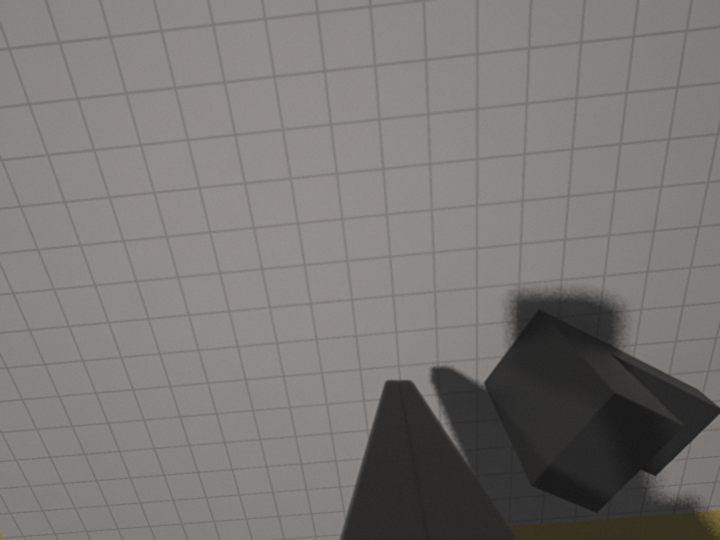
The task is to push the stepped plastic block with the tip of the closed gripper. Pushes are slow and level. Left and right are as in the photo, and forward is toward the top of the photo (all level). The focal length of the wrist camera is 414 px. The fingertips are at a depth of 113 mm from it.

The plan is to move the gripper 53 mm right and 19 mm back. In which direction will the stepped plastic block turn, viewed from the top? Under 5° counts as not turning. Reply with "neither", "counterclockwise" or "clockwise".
neither
